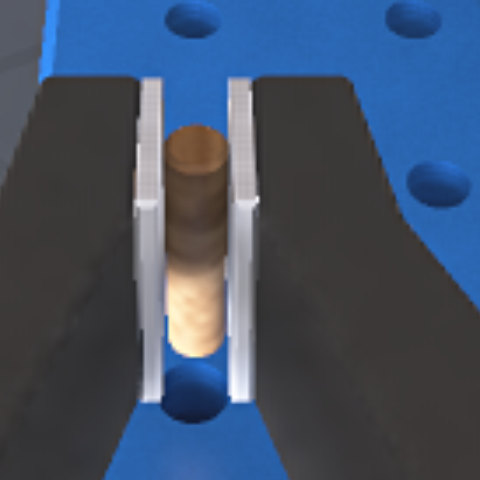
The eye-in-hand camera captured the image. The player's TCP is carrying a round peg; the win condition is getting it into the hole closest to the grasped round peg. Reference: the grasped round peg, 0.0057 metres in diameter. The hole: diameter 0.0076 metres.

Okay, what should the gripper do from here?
It's lined up and straight, so guide it straight in.
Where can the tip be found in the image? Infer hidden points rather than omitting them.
(196, 336)
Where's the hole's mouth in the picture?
(193, 392)
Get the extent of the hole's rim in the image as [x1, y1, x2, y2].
[156, 362, 229, 423]
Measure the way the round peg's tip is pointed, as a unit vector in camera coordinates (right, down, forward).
[0.00, 0.67, 0.74]
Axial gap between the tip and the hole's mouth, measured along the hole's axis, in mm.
9.7 mm
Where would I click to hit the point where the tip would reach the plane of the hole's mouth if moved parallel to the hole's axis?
(196, 391)
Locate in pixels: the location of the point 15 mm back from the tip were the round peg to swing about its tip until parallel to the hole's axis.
(196, 240)
